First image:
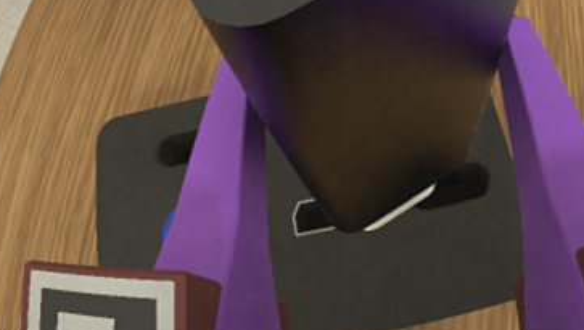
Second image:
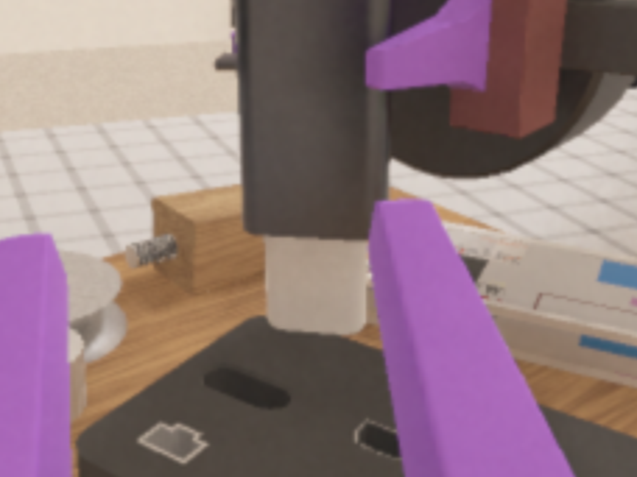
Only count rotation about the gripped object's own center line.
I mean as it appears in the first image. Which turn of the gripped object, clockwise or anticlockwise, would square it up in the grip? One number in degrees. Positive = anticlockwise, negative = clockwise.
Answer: -28.5
